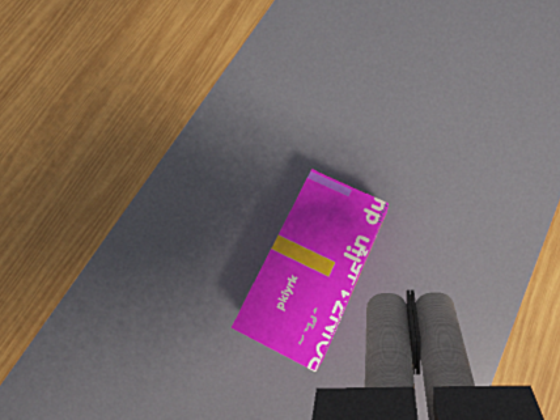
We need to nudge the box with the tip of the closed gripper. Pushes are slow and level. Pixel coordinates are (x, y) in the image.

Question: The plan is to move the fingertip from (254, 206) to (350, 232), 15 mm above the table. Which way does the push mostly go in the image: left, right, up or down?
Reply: right

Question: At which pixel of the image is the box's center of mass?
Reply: (317, 263)

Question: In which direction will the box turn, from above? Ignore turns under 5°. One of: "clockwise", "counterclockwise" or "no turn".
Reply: clockwise
